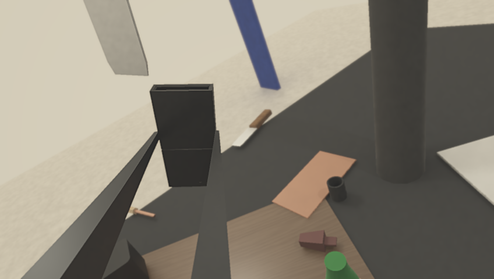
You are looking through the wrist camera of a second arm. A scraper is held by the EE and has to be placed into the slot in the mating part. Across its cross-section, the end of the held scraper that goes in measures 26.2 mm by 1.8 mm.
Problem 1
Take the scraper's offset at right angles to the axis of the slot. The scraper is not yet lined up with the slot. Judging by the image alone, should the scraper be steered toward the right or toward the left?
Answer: Toward the right

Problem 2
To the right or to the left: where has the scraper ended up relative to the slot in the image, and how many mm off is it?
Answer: To the left, 27 mm

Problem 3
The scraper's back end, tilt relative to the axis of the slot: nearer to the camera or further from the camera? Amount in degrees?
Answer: 1.9° nearer

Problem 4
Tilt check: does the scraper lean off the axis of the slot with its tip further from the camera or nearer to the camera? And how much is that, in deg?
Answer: 1.9° further

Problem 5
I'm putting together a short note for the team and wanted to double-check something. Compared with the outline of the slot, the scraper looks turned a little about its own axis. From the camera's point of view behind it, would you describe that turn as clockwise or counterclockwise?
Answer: Clockwise

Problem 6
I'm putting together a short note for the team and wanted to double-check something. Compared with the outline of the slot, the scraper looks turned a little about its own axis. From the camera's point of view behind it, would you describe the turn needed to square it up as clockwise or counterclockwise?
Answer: Counterclockwise

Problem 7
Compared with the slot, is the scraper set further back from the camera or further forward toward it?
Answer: Further back

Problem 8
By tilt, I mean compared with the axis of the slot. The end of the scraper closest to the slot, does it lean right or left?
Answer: It leans right.

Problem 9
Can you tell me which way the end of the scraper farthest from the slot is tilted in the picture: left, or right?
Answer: Left

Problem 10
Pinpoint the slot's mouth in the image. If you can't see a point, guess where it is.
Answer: (182, 87)

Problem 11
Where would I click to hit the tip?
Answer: (131, 75)

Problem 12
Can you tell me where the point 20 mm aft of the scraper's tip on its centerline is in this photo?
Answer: (119, 41)

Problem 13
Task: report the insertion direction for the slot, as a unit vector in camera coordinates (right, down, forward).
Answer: [0.00, 0.83, 0.55]

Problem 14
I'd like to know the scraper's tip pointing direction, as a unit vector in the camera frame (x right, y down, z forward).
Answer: [0.08, 0.80, 0.60]

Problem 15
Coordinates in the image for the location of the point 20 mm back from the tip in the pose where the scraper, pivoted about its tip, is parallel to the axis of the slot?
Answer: (123, 40)

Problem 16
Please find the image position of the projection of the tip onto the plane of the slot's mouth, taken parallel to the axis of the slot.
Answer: (132, 79)
